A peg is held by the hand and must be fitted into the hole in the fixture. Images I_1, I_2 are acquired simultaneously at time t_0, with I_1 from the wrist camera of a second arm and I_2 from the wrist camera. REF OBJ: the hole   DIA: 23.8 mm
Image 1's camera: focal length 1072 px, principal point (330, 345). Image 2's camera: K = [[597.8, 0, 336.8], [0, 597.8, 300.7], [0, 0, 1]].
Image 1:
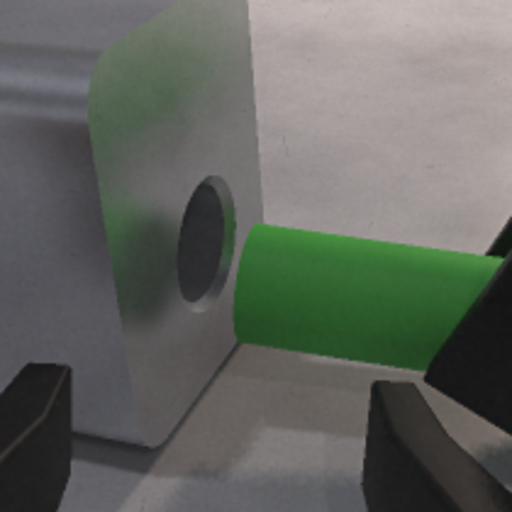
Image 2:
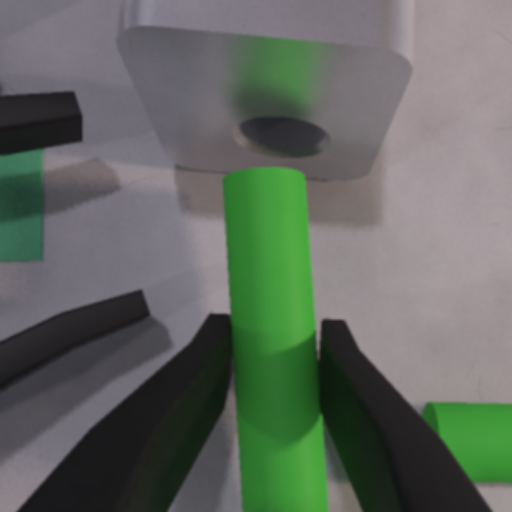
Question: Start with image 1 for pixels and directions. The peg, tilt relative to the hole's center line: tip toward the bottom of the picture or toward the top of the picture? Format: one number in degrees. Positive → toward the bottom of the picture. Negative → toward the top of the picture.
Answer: 0.0

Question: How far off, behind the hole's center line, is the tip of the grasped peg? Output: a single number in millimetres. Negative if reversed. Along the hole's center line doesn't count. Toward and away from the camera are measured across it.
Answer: -1

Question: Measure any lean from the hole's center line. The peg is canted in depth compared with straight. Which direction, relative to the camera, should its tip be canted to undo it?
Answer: Away from the camera

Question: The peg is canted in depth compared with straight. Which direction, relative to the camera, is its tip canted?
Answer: Toward the camera
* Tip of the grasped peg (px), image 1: (250, 283)
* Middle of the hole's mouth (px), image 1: (208, 244)
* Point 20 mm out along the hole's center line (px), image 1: (302, 258)
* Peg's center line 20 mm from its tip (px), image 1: (350, 298)
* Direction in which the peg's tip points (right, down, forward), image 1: [-0.98, -0.15, 0.15]
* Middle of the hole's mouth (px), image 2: (282, 139)
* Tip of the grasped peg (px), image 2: (264, 179)
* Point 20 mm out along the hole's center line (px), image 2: (278, 207)
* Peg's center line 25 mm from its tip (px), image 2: (269, 266)
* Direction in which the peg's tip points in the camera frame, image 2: [-0.07, -0.99, 0.07]
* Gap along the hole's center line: 11 mm
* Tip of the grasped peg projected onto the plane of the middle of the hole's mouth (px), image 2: (266, 144)
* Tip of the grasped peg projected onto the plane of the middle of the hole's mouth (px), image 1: (200, 275)

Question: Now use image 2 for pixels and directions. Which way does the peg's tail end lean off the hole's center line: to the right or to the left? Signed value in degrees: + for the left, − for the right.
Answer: -6.9
